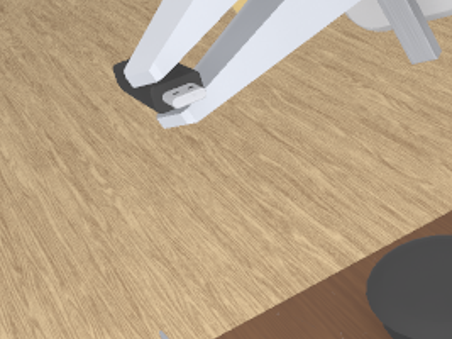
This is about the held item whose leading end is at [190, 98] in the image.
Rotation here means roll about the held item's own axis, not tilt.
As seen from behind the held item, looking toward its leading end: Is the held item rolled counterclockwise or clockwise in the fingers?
Counterclockwise
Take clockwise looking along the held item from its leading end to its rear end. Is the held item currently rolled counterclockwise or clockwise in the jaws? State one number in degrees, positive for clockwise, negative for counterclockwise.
17.5
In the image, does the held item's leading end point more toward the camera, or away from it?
Toward
